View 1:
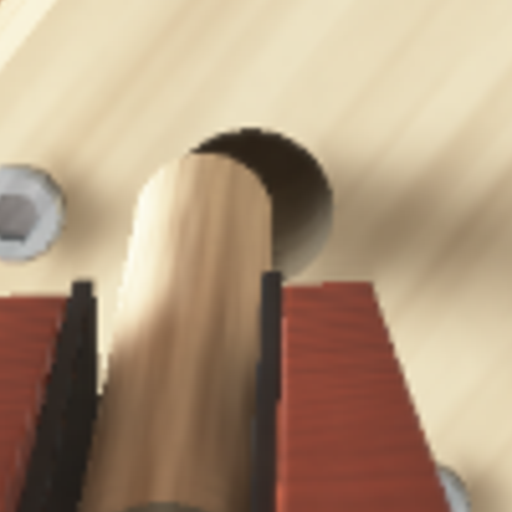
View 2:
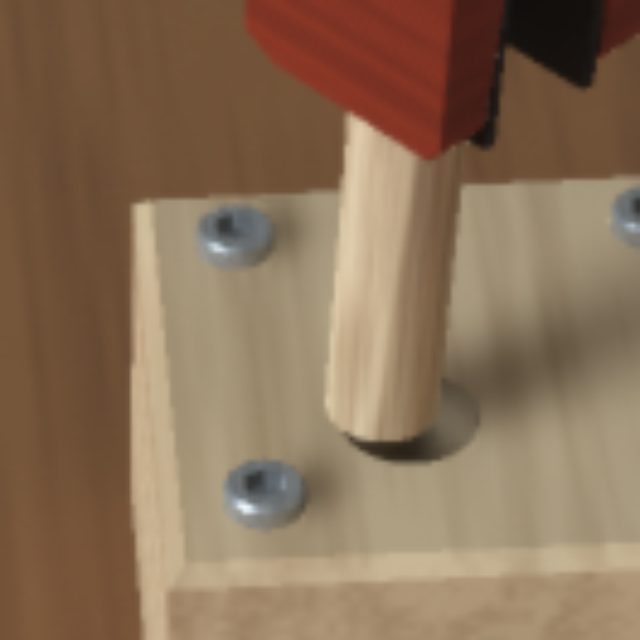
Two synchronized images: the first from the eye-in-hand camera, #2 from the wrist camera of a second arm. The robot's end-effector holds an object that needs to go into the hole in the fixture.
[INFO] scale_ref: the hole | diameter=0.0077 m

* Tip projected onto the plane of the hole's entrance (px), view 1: [206, 207]
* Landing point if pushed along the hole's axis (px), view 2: [380, 432]
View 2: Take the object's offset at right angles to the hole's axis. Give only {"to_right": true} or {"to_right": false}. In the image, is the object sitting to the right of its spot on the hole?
{"to_right": false}
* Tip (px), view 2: [382, 404]
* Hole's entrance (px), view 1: [249, 210]
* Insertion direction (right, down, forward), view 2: [0.05, 0.65, 0.76]
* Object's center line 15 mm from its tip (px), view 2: [402, 179]
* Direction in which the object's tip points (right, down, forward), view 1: [-0.11, -0.20, 0.97]
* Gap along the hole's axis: 2 mm
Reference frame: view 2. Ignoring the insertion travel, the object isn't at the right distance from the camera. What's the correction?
Move it farther from the camera.
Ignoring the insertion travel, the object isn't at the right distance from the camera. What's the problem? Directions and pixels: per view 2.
It's too close to the camera.
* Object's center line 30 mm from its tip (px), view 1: [176, 467]
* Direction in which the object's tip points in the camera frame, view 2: [0.03, 0.64, 0.77]
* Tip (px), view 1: [204, 218]
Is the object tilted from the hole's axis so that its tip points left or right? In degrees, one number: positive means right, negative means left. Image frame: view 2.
-1.2
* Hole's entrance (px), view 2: [409, 417]
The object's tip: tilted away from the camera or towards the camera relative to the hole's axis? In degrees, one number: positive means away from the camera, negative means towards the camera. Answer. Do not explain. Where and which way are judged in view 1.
-1.3
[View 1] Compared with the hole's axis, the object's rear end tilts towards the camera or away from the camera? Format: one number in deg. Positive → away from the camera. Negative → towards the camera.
1.3
